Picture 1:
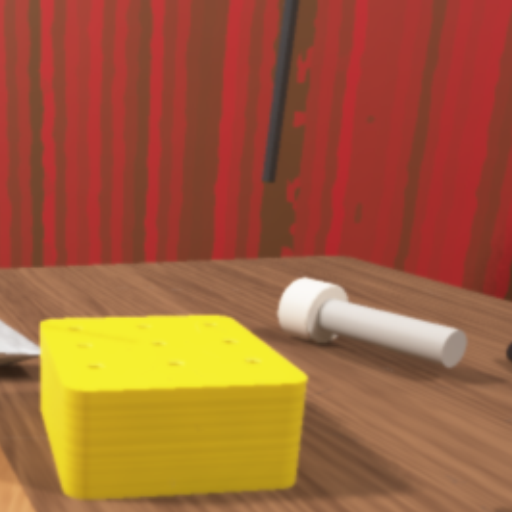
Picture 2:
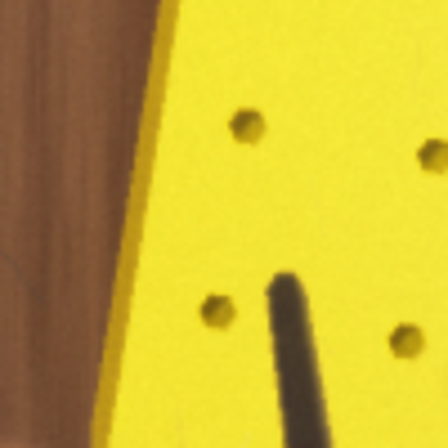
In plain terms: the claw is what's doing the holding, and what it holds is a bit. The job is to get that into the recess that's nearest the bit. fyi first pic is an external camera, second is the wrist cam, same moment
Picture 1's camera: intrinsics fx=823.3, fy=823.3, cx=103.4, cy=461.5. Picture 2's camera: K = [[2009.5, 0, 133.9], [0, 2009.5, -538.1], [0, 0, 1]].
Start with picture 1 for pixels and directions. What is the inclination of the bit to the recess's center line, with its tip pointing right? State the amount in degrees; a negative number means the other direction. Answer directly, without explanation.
-3
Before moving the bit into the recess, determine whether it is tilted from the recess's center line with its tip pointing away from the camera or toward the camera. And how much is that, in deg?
Toward, 1°
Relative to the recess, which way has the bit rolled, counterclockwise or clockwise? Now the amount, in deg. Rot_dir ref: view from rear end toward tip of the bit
Unclear from this view: probably between 15° clockwise and 17° counterclockwise. A closer look or another angle would help.
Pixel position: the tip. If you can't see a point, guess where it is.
[268, 182]
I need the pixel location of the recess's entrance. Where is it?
[252, 361]
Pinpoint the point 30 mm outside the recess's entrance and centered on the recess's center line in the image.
[263, 230]
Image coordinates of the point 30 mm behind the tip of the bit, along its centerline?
[288, 28]
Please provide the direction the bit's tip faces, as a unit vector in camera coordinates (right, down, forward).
[-0.06, 0.92, 0.38]
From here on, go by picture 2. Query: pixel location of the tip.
[285, 289]
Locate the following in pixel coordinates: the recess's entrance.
[246, 127]
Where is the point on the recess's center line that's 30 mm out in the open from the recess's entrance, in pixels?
[276, 236]
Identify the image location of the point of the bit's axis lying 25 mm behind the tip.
[306, 431]
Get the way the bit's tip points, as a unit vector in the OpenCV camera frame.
[0.02, 0.04, 1.00]
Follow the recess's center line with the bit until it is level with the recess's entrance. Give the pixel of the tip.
[243, 131]
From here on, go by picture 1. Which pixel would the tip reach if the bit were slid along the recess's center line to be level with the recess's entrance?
[252, 360]
